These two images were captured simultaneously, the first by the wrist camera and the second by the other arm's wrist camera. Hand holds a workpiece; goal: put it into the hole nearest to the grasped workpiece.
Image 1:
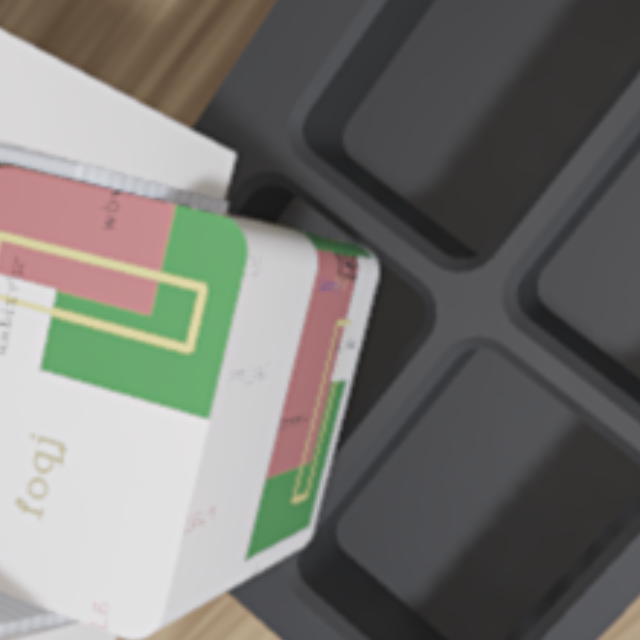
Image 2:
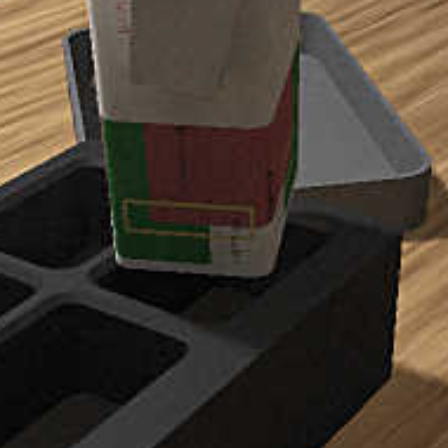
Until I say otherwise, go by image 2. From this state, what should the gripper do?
Tilt the workpiece's tail end 4 deg farther from the camera, pivoting on its leading end. Roll it 24 deg clockwise, as seen from its tail end. Shift the workpiece 0.7 mm right and 1.7 mm closer to the camera. Then slide it straight in.
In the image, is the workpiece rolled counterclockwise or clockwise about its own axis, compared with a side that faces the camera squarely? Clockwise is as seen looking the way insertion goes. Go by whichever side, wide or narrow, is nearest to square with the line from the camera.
clockwise
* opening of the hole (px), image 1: (256, 361)
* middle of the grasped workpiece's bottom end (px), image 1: (241, 378)
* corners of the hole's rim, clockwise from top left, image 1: (262, 171), (436, 308), (251, 543), (96, 408)
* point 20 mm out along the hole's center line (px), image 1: (215, 374)
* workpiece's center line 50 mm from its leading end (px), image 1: (115, 394)
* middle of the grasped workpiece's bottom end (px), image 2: (211, 212)
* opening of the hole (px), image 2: (215, 252)
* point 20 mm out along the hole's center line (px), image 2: (213, 175)
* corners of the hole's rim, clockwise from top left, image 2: (87, 277), (215, 193), (336, 228), (216, 323)
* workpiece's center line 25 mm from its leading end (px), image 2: (207, 114)
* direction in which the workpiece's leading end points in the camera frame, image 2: [0.04, 0.75, 0.67]
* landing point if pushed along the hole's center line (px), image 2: (213, 248)
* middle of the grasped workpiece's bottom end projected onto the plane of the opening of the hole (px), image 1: (260, 371)
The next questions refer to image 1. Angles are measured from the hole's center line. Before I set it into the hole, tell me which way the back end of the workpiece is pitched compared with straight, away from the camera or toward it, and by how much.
Toward the camera by 2°
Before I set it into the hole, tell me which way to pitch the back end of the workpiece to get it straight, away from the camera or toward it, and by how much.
Away from the camera by 2°
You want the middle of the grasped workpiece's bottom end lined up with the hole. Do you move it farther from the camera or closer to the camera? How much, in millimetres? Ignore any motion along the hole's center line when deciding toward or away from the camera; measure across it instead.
0.0 mm
